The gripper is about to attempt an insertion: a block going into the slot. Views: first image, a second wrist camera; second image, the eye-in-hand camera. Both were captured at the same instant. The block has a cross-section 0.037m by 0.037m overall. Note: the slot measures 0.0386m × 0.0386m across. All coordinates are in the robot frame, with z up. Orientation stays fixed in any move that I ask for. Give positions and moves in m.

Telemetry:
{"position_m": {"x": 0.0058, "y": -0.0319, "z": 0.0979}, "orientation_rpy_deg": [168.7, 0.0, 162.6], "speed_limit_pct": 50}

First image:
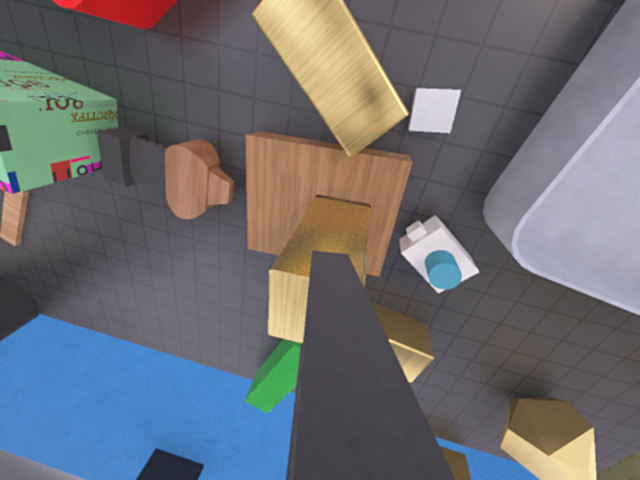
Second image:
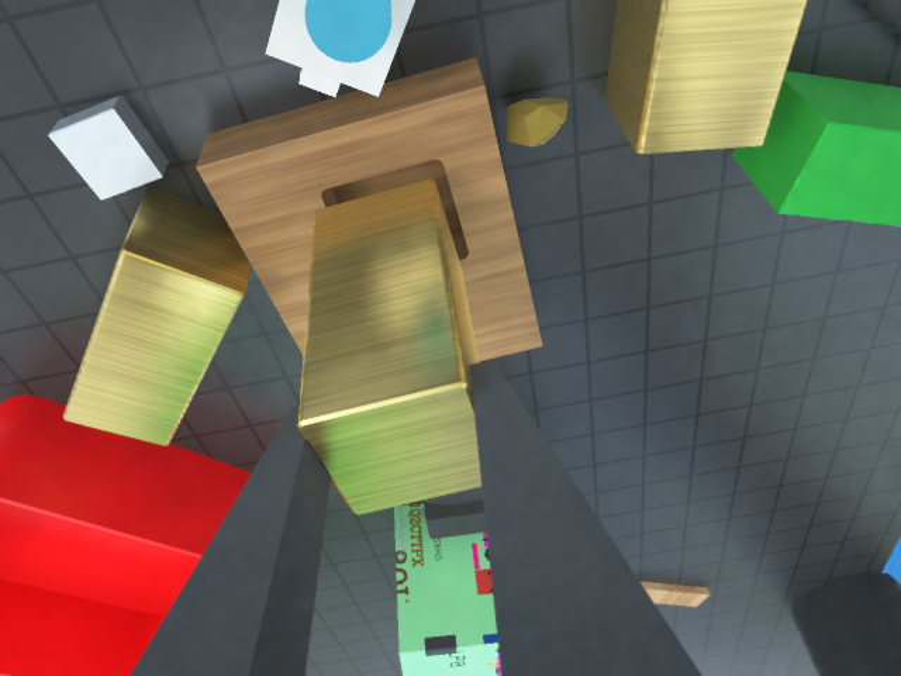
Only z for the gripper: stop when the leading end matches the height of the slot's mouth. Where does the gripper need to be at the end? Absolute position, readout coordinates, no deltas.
{"x": 0.0058, "y": -0.0319, "z": 0.0892}
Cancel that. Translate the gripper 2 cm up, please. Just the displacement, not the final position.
{"x": 0.0000, "y": 0.0000, "z": 0.0200}
